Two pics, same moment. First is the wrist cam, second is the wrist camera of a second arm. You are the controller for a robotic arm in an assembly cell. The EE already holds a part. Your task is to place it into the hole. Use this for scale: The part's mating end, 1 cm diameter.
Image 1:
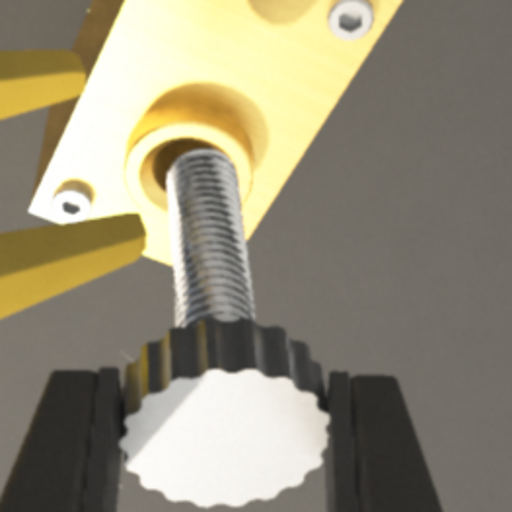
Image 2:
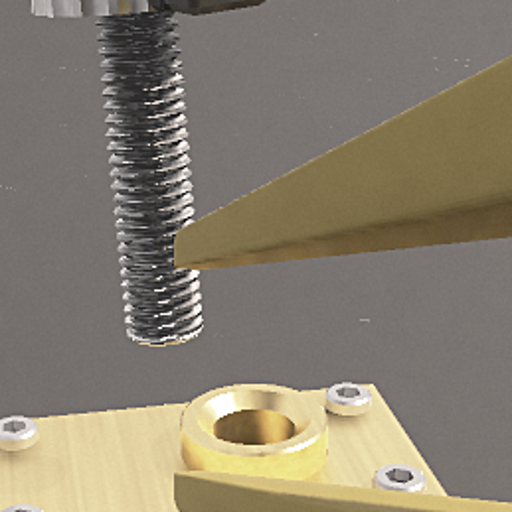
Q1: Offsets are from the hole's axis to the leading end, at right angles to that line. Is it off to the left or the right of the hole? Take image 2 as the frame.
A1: left
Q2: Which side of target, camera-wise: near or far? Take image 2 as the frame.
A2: Near.
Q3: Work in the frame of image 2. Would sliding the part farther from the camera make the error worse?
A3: No
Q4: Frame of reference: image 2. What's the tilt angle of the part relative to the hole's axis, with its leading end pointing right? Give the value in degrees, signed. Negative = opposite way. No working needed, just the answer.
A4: 3
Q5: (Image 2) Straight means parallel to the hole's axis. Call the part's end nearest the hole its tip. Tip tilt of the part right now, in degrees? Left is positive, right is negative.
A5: -3°
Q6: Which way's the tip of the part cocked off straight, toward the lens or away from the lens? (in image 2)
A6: Toward
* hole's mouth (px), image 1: (188, 178)
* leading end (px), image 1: (203, 176)
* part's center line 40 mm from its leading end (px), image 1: (221, 386)
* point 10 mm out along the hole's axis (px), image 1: (185, 219)
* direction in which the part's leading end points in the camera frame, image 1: [-0.07, -0.76, 0.65]
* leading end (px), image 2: (165, 332)
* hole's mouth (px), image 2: (253, 416)
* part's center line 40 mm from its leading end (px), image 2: (135, 8)
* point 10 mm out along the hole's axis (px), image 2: (253, 350)
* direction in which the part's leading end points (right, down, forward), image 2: [0.09, 0.92, 0.38]
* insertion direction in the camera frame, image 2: [0.05, 0.89, 0.45]
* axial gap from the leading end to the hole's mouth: 15.1 mm
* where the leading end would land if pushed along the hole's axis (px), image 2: (169, 434)
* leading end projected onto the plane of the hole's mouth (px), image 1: (206, 112)
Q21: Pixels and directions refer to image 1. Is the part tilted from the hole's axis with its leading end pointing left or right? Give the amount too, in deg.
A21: left, 5°
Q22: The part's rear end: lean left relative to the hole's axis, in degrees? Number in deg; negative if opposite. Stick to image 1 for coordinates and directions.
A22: -5
